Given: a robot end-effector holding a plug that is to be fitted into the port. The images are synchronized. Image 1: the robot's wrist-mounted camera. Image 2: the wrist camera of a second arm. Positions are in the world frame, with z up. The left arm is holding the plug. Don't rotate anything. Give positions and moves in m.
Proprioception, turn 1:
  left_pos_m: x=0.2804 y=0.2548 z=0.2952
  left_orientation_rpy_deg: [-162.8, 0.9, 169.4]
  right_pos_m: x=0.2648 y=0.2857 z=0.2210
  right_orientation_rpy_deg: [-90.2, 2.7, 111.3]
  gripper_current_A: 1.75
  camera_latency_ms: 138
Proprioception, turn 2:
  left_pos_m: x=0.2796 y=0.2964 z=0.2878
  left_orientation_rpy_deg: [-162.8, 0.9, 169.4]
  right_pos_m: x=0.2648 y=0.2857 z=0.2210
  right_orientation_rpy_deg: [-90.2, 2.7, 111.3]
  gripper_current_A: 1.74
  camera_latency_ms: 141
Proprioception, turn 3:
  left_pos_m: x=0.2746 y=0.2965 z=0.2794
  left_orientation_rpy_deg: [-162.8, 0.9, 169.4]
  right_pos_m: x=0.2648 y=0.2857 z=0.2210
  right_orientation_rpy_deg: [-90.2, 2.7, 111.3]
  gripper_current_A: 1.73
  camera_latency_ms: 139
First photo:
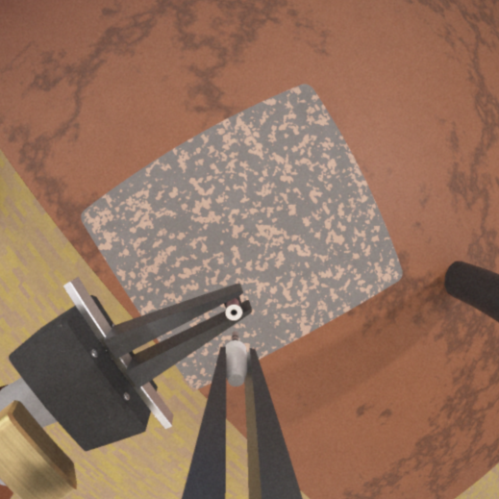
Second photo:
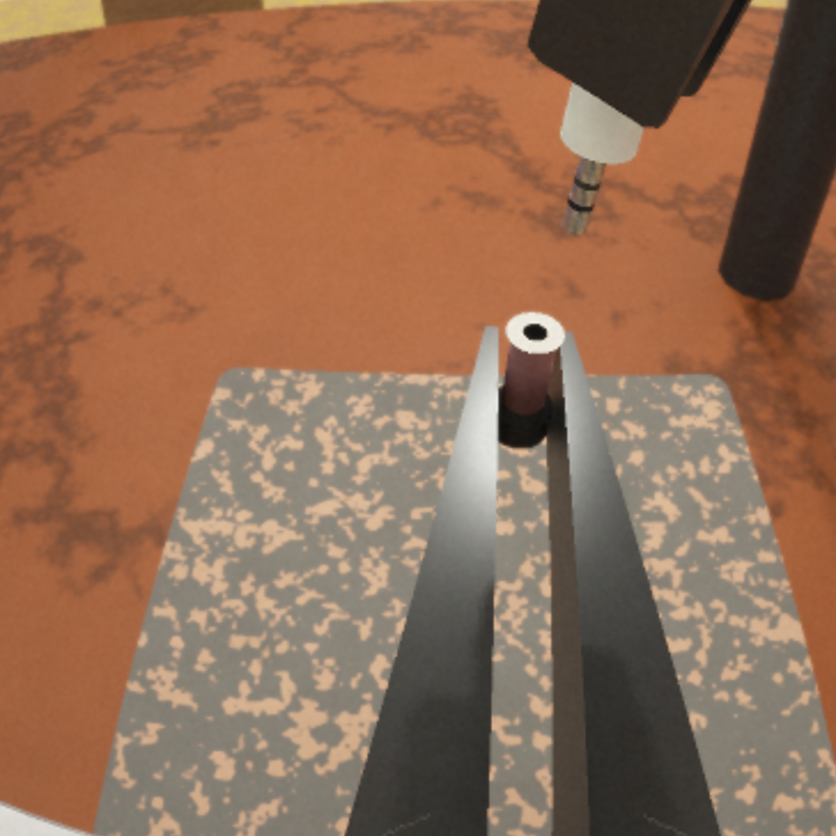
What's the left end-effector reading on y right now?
0.2965 m
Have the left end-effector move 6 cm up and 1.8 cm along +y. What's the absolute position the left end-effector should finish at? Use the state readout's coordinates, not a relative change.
x=0.2746 y=0.3145 z=0.3394
